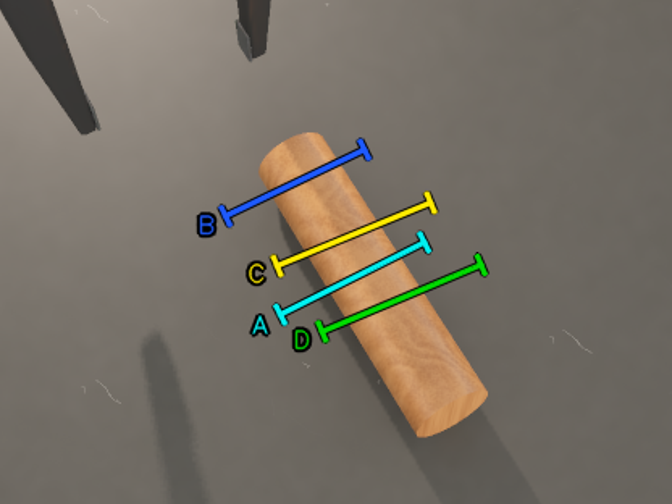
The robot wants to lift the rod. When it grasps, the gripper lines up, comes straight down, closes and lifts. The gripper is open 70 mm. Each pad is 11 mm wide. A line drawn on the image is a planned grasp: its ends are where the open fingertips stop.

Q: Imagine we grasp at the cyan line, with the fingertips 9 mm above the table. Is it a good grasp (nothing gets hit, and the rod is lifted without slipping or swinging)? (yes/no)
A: yes
